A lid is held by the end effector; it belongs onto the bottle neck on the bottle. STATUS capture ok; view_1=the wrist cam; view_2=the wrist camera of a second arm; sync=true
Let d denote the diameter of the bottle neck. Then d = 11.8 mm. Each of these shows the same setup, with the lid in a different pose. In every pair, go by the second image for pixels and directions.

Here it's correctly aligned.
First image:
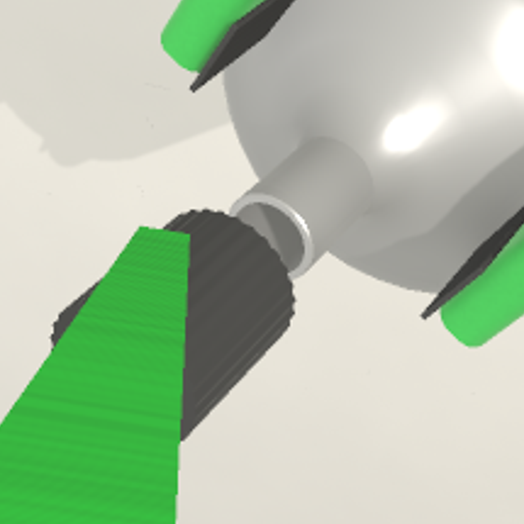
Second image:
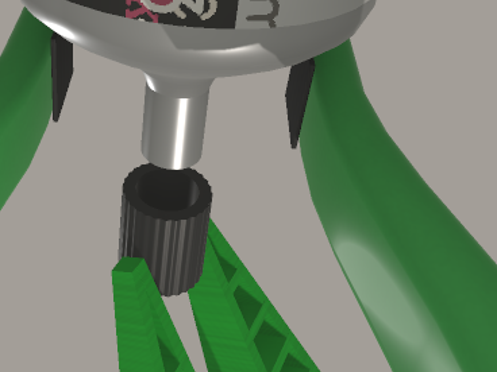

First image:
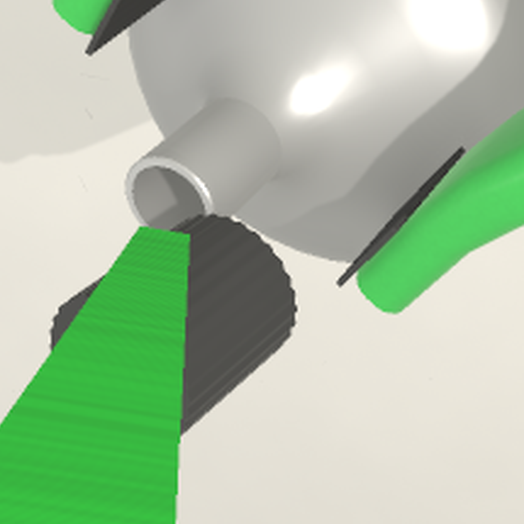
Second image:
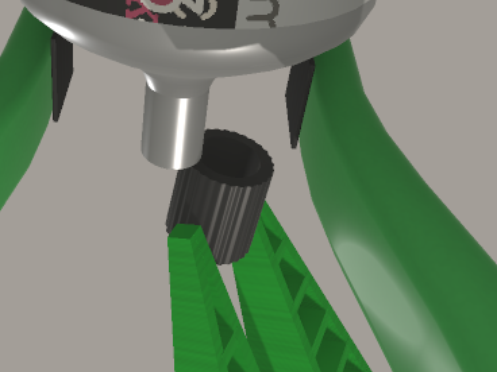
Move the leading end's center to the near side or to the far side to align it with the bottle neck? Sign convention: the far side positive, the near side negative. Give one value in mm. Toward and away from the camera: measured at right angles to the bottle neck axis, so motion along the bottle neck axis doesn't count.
-2.5
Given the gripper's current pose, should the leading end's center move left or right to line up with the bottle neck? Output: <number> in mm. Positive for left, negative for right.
11.2
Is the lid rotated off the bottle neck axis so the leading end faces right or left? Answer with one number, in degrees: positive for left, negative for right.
-6
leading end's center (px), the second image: (228, 156)

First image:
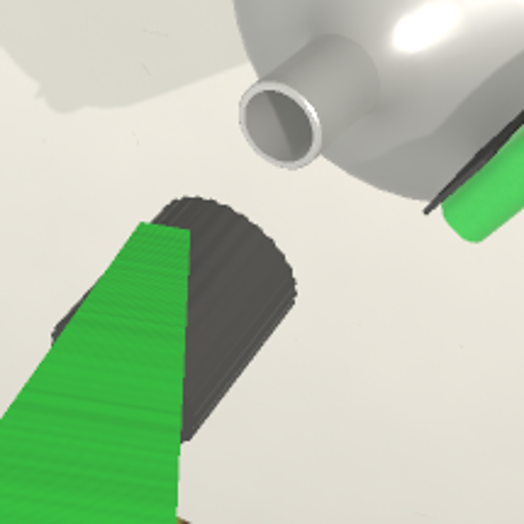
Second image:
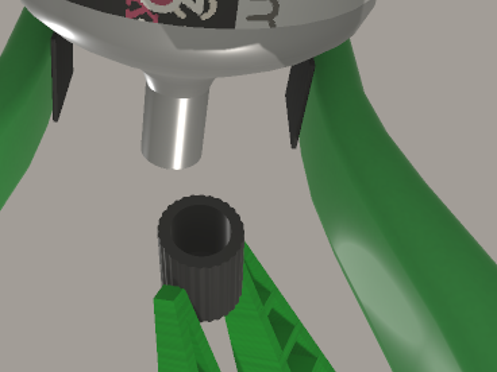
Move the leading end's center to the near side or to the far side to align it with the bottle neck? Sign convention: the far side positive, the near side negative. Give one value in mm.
-1.8
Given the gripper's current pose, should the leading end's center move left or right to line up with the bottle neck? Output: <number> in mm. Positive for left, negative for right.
7.6
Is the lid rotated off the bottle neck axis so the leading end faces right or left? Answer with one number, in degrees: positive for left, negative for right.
5
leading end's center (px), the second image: (200, 229)

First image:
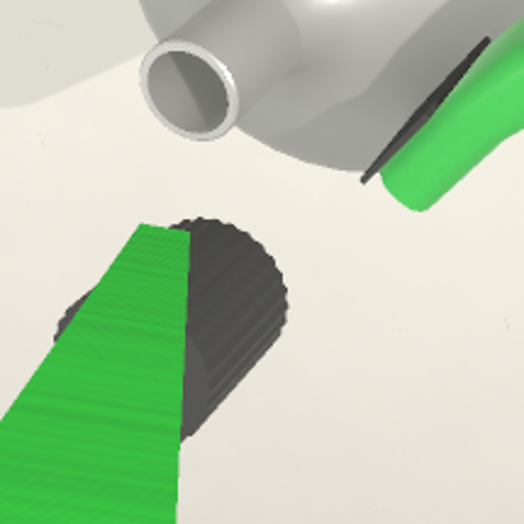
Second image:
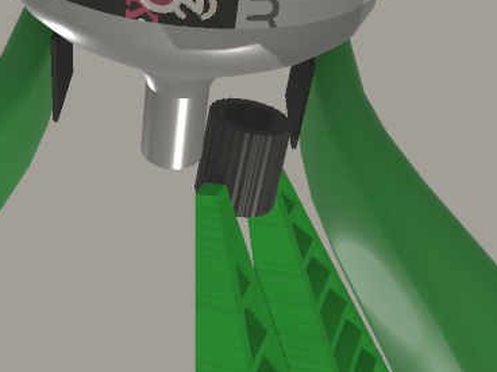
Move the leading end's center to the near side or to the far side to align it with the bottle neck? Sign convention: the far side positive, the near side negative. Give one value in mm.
-19.1
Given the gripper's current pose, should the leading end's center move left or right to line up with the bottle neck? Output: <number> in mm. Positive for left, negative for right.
15.1
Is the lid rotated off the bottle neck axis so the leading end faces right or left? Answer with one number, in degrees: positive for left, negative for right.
-3
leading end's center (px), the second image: (250, 115)

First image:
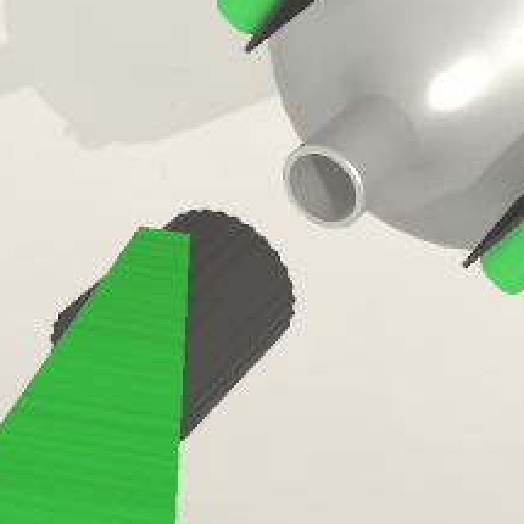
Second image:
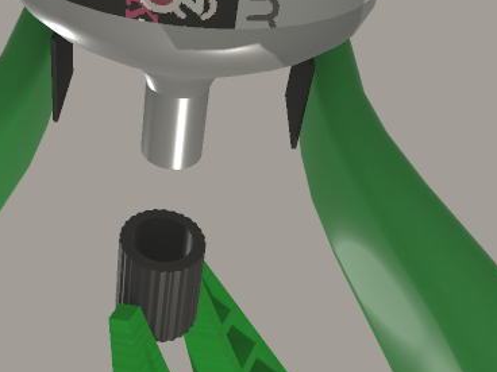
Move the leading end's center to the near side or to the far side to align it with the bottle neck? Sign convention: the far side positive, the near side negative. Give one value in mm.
0.0
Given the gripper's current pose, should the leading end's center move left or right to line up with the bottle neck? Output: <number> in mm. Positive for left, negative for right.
0.0
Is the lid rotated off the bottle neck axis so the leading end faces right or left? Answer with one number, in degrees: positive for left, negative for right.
0
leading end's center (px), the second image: (162, 238)

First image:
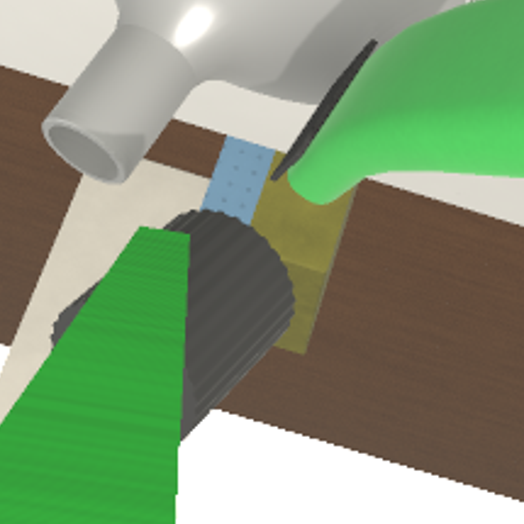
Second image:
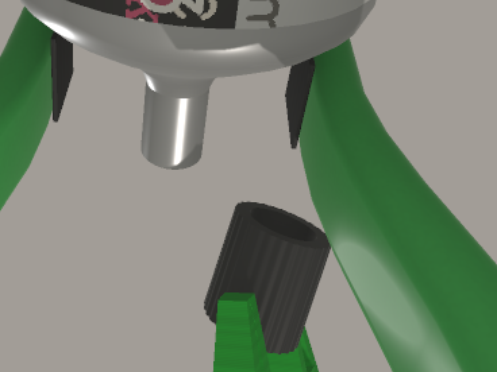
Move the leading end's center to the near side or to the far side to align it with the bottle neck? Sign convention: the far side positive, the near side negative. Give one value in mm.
6.9
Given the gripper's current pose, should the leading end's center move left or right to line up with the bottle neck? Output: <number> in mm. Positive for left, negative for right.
22.5
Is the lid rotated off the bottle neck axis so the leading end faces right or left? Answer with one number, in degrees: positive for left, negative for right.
-10
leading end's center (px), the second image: (283, 223)
